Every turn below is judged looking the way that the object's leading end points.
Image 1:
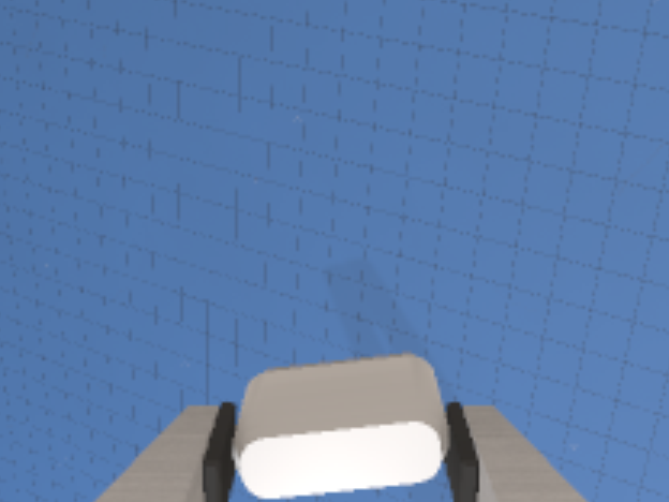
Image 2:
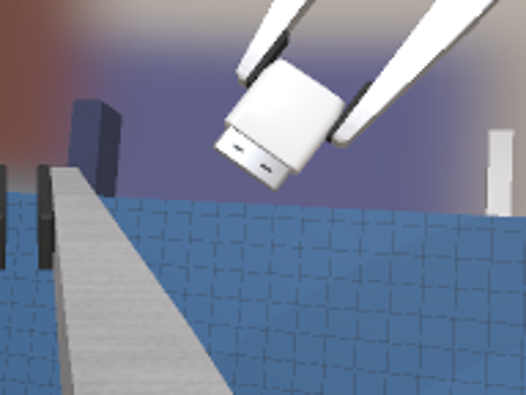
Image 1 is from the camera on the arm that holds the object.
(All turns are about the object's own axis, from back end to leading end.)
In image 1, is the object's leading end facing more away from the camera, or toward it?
Away

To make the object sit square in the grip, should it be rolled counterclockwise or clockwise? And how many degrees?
7 degrees clockwise
